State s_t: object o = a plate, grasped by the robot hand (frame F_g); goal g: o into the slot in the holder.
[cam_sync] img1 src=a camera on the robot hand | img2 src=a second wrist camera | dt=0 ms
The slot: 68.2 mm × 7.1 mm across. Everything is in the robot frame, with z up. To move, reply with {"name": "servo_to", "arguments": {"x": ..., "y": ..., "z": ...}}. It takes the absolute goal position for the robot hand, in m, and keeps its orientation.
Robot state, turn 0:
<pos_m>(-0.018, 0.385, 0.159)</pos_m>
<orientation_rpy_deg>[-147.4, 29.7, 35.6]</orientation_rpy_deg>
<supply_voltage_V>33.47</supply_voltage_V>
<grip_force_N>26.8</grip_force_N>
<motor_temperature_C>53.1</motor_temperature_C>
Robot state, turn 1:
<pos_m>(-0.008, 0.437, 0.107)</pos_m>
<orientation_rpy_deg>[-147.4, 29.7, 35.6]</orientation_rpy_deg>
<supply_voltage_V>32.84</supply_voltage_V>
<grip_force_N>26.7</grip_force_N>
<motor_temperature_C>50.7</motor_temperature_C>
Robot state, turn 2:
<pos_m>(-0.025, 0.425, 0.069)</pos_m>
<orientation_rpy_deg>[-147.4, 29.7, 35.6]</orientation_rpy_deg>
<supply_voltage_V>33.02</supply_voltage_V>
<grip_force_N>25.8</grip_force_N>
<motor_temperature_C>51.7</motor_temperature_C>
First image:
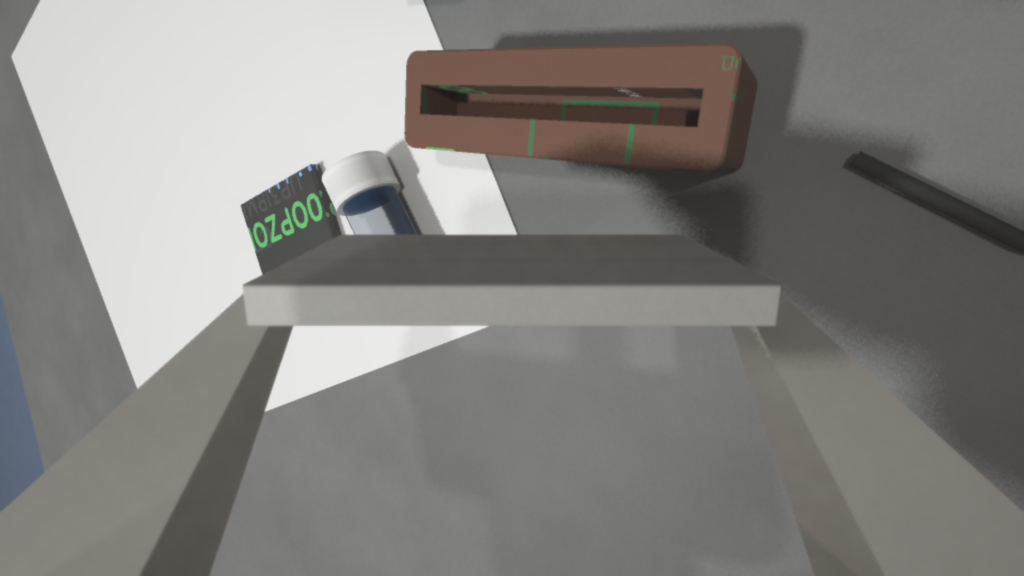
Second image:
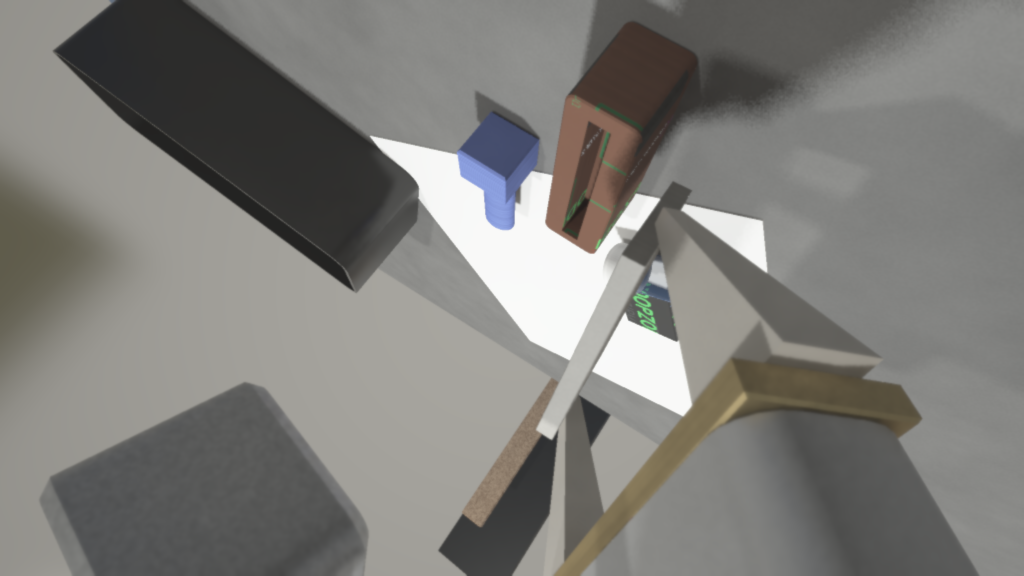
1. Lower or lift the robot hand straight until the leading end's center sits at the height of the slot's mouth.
{"name": "servo_to", "arguments": {"x": -0.025, "y": 0.425, "z": 0.049}}
